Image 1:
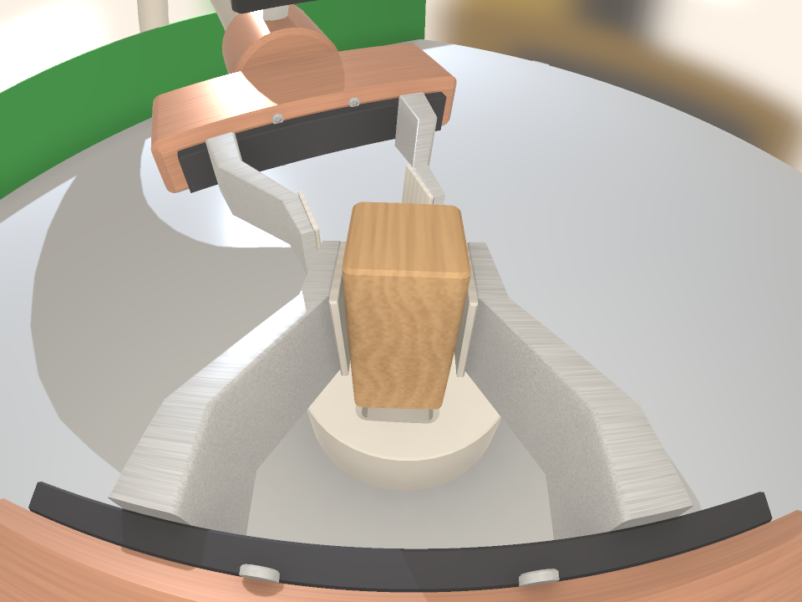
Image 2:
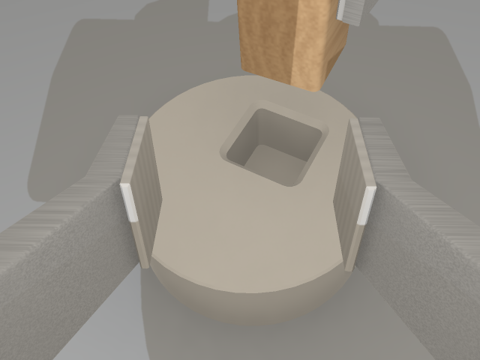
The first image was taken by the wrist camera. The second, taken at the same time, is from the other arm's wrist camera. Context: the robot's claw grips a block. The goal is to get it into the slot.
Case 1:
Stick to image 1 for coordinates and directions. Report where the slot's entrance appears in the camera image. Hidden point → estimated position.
(398, 386)
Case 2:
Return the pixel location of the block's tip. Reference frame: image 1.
(399, 373)
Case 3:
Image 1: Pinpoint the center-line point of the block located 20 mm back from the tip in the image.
(401, 327)
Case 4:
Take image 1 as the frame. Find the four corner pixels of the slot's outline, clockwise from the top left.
(367, 357), (433, 360), (433, 418), (360, 414)
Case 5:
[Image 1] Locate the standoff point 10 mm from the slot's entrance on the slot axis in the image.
(399, 369)
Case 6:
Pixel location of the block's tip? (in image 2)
(294, 56)
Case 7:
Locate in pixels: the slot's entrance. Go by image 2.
(274, 140)
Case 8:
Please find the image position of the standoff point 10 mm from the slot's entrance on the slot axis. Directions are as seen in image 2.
(275, 119)
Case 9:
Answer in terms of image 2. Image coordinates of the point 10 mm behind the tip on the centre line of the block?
(295, 27)
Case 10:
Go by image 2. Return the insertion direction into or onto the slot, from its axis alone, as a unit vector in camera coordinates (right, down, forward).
[0.05, 0.55, 0.83]
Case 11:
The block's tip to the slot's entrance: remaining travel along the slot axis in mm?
25 mm
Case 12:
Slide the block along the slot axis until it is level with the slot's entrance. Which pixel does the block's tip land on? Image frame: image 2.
(290, 114)
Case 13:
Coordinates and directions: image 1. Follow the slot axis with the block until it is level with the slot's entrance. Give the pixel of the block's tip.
(397, 416)
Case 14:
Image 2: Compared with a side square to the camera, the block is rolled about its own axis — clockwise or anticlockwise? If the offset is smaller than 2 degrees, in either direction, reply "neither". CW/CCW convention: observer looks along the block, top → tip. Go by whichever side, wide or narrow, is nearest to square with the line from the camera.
clockwise
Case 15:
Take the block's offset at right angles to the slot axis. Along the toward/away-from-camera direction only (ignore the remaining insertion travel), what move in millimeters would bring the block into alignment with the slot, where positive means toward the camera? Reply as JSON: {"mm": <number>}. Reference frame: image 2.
{"mm": 11}
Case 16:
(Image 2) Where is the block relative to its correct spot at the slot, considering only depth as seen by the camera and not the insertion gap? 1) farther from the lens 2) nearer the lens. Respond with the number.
1
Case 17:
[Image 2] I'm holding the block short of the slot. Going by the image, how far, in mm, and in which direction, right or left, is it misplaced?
5 mm, right
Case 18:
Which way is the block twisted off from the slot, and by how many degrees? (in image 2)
Counterclockwise, 2°
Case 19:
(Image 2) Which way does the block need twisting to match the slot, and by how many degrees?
Clockwise, 2°
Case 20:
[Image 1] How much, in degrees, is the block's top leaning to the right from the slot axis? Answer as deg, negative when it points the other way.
+1
